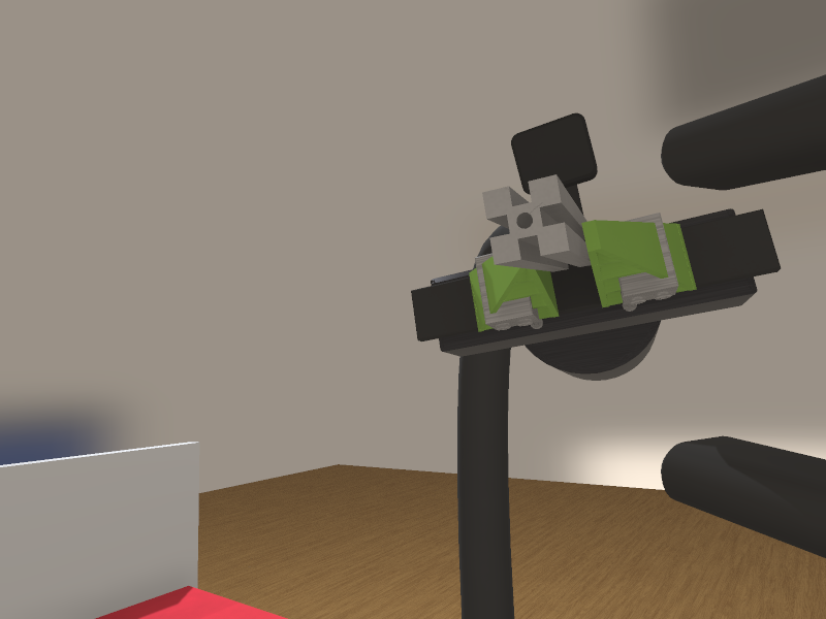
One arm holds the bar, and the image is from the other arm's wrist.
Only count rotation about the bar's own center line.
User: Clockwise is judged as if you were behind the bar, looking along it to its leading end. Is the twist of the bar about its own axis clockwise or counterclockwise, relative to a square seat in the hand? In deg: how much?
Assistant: 2.7 degrees counterclockwise
